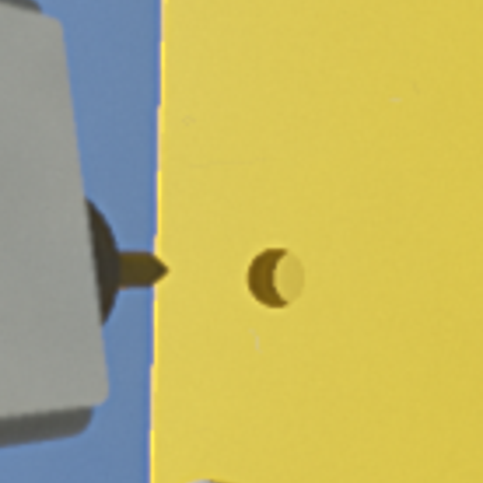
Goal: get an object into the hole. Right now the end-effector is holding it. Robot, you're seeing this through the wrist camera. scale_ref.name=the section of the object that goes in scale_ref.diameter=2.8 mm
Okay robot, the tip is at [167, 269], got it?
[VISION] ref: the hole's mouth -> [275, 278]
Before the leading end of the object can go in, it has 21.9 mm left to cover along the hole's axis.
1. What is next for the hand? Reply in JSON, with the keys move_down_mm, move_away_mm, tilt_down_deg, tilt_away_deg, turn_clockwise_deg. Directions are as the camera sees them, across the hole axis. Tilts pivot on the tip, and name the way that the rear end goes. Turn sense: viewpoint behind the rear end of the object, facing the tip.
{"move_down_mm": 0.7, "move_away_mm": 0.0, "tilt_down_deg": 0, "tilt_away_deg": 0, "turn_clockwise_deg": 0}
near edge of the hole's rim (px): [305, 277]
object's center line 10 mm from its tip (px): [110, 270]
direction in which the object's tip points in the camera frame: [0.56, 0.00, 0.83]
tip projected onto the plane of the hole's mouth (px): [275, 269]
